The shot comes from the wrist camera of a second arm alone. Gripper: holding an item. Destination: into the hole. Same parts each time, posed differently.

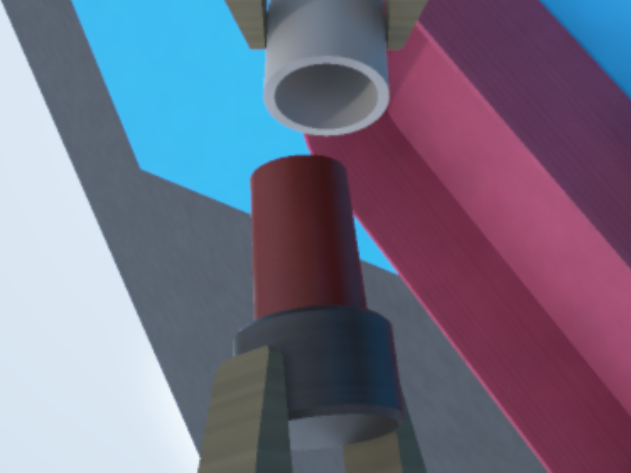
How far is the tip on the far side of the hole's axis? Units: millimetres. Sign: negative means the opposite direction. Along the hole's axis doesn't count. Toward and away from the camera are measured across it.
4
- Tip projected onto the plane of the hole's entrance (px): (300, 110)

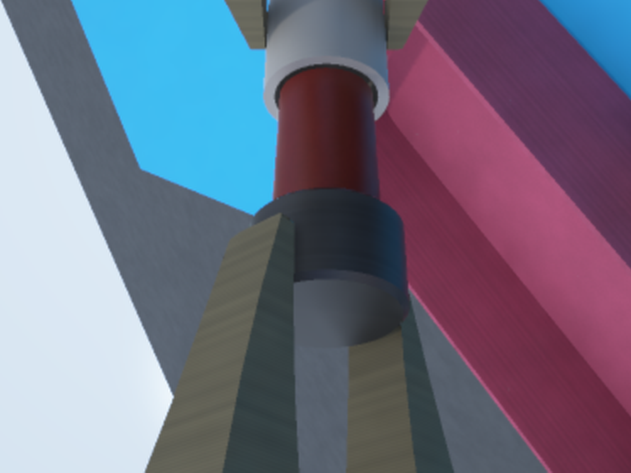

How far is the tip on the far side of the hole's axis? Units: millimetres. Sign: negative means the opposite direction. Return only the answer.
0
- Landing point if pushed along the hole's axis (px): (326, 97)

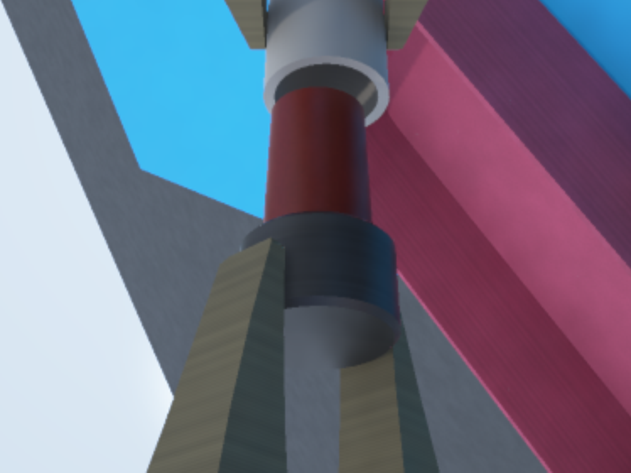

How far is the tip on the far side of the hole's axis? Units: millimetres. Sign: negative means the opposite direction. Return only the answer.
1
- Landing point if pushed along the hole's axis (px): (317, 102)

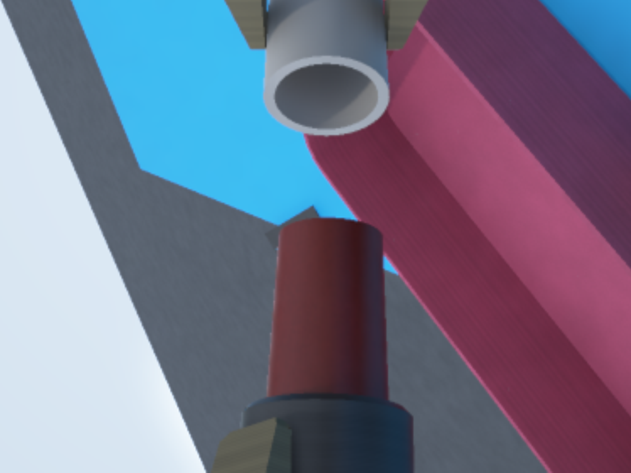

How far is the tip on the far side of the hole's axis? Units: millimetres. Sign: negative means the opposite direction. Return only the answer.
2
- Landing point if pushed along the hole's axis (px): (330, 103)

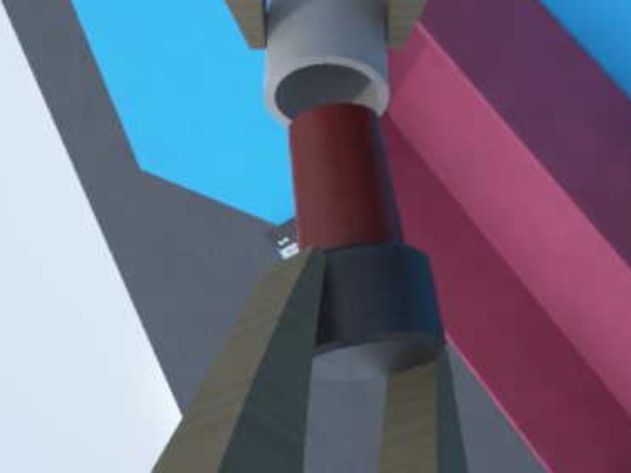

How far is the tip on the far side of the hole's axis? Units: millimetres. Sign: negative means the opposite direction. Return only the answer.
3
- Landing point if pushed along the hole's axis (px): (333, 109)

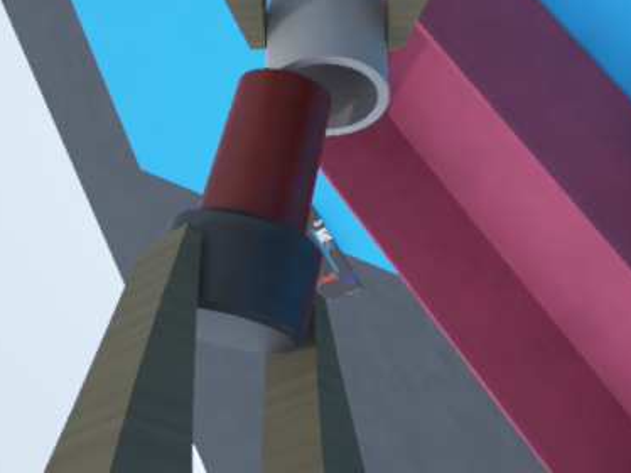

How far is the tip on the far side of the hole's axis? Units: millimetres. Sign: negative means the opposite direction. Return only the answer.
-4
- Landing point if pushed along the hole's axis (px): (285, 82)

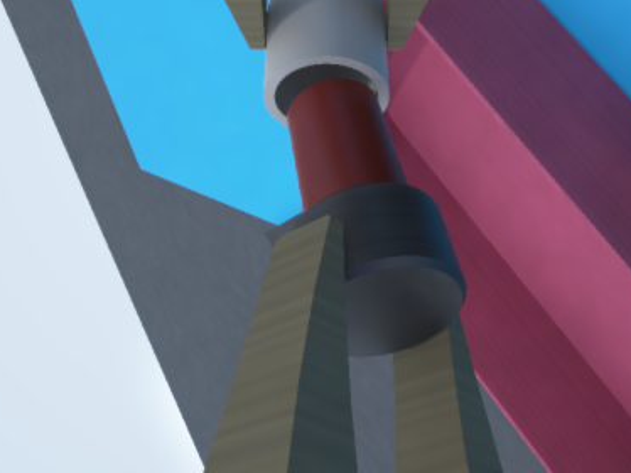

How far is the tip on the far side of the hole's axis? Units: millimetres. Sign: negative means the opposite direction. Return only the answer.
1
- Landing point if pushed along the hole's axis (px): (333, 102)

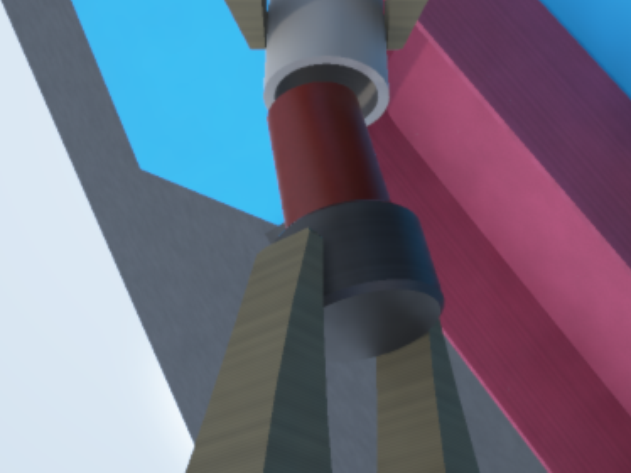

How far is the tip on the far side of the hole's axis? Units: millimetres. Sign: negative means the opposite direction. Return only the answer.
1
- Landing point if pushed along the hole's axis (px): (313, 102)
